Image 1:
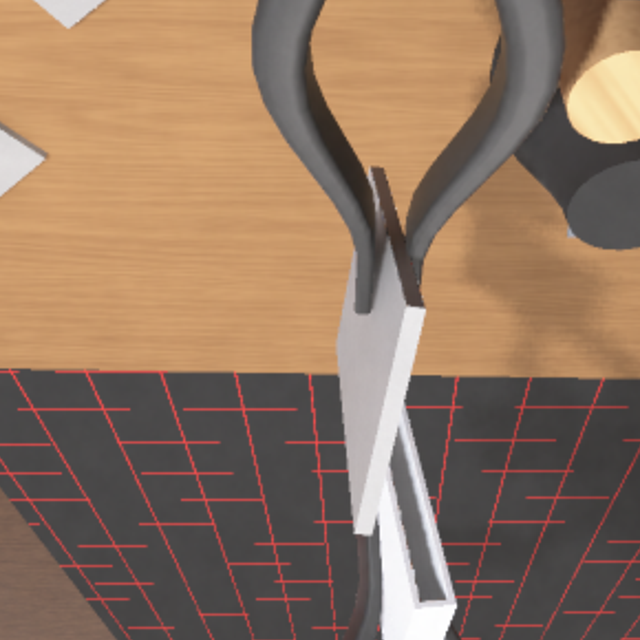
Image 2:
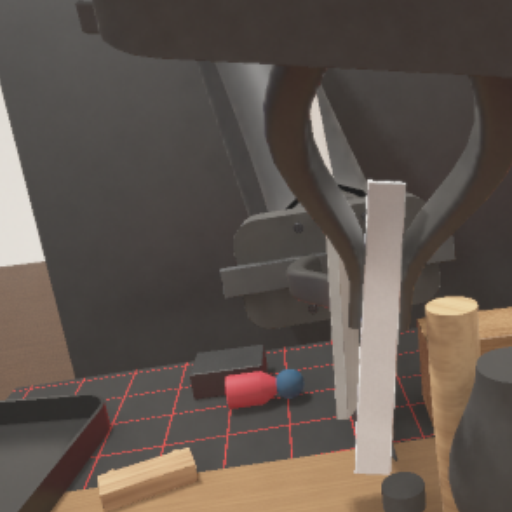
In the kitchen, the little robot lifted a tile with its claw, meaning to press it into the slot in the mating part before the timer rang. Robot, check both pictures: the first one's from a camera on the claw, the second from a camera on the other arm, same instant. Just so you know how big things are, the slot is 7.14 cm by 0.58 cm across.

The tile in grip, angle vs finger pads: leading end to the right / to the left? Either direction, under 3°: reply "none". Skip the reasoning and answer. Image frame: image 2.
Left

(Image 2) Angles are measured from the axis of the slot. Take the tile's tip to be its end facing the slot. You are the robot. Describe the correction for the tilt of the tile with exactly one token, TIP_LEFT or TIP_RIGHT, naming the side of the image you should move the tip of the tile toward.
TIP_RIGHT

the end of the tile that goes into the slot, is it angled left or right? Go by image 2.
left

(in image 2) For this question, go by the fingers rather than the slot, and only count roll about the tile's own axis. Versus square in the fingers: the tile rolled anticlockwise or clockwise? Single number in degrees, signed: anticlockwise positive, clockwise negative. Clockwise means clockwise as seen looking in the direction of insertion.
6

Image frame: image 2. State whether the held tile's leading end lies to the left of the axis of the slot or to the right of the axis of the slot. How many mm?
13.0 mm left

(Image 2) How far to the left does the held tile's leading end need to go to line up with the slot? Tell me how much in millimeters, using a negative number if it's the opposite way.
-13.0

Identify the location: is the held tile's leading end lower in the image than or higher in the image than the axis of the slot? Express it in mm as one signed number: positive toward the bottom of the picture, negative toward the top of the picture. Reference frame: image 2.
3.0

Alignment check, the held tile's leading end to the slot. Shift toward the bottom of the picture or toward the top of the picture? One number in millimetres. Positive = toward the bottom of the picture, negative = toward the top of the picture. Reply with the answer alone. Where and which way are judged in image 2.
-3.0

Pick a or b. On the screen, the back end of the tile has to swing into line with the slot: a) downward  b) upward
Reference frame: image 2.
b

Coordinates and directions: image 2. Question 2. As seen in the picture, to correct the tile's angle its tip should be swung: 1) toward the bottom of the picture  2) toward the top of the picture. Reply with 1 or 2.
1

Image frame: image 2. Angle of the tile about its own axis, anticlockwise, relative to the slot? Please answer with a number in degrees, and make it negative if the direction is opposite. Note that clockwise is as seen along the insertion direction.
-7

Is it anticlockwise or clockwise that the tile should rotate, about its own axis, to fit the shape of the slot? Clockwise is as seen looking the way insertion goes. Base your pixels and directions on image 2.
Anticlockwise
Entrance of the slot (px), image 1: [400, 458]
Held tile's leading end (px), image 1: [351, 425]
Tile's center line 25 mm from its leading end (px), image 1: [369, 336]
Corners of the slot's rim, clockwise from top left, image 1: [364, 350], [384, 350], [447, 597], [420, 600]
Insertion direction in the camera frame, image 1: [-0.12, 0.77, 0.63]
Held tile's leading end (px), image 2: [335, 309]
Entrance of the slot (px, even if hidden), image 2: [377, 305]
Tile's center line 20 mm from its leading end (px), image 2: [343, 310]
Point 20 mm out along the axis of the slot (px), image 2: [376, 293]
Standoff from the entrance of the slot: 9.4 mm
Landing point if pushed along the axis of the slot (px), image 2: [334, 315]
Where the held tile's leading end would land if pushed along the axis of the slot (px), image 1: [346, 449]

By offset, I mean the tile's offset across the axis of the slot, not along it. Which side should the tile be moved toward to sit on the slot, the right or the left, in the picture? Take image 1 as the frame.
right

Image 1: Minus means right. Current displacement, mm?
13.2 mm
